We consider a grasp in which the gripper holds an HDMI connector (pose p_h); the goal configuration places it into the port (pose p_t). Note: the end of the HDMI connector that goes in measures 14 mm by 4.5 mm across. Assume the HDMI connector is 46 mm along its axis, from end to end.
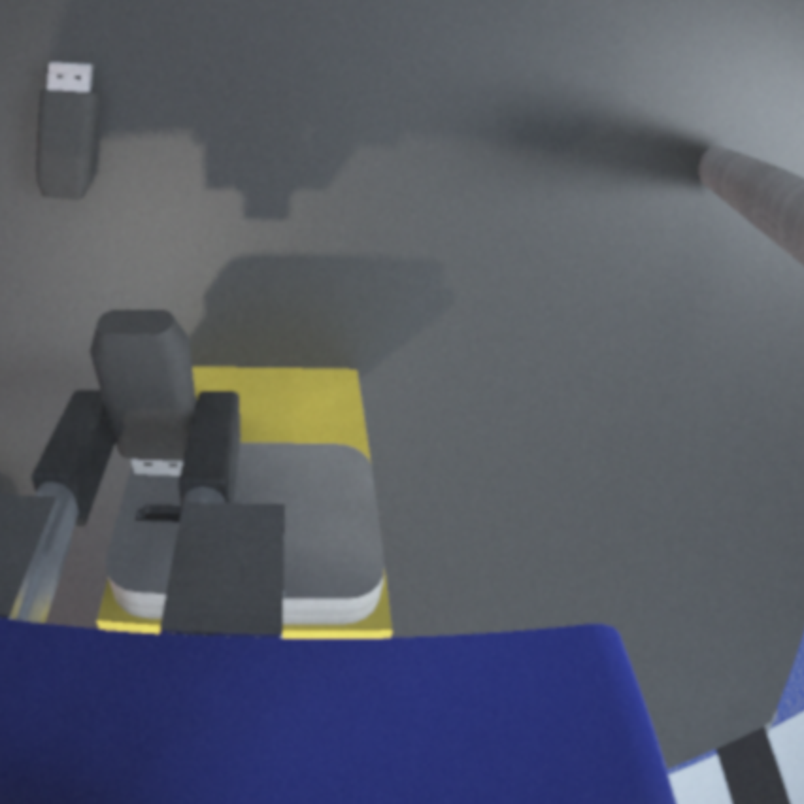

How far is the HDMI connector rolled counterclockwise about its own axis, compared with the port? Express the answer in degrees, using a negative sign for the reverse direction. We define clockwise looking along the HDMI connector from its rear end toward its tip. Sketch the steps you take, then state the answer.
Across its tip, its midline runs from (136, 466) to (192, 469)
Matched to the port, that would run from (136, 466) to (192, 469)
So it's rolled about 0°
Answer: 0

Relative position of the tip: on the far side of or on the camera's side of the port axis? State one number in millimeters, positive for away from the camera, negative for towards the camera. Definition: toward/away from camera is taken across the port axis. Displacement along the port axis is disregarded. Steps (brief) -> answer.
Tip at (164, 468), port at (164, 513)
Gap along the axis ≈ 19.9 mm
Pushed straight in, it lands at (173, 521)
Its miss has a component of 9.7 px towards the camera
Scale that way ≈ 2.7 px/mm
Offset = 9.7 / 2.7 = 3.6 mm
Answer: -3.6

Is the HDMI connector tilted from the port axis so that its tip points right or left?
Right

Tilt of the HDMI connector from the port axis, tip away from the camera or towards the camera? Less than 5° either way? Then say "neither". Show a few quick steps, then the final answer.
If it were straight, the HDMI connector would be seen about 48° from end-on
It's seen about 38° from end-on
Its rear end leans 48 - 38 = 10° towards the camera, so its tip points away from the camera
Answer: Away

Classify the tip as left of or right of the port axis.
Right

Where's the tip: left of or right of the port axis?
Right
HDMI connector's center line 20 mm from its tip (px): (152, 413)
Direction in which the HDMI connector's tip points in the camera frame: [-0.02, 0.66, 0.75]
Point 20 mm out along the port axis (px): (155, 459)
